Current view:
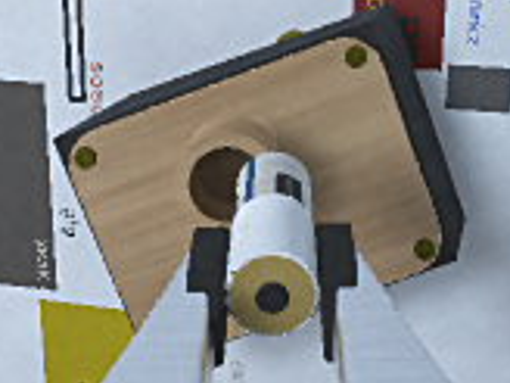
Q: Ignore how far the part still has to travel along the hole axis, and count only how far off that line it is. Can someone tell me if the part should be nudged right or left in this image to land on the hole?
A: It should be nudged left.
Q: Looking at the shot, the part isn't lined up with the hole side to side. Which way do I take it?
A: Left
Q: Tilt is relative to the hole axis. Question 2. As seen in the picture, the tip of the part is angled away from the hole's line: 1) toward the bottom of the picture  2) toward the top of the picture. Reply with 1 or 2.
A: 2
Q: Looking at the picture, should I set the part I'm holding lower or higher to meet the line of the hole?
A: lower
